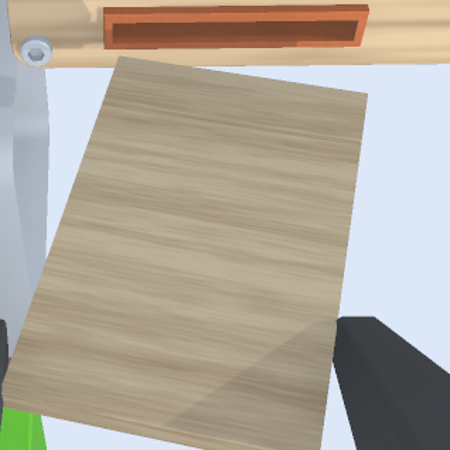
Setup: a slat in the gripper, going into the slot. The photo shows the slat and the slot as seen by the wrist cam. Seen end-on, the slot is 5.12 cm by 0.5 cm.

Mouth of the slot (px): x=234, y=32
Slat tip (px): x=239, y=82
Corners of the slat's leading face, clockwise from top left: x=119, y=55, x=368, y=92, x=362, y=110, x=119, y=73
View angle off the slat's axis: 40 degrees
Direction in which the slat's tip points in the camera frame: [0.24, -0.82, 0.52]
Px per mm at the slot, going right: 4.9
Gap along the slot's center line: 13 mm
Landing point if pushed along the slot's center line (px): x=234, y=41
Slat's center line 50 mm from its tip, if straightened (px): x=264, y=273
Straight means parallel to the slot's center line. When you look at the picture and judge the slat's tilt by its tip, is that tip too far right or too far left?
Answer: The tip is too far right.
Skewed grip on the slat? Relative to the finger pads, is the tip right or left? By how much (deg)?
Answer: Right, 14 degrees
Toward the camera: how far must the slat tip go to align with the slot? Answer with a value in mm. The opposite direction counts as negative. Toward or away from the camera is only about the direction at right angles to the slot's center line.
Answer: 2
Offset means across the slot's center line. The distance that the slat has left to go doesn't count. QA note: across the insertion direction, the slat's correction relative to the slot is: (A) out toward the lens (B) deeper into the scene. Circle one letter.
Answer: A
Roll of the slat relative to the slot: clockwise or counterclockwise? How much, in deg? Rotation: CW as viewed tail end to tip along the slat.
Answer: 0 degrees
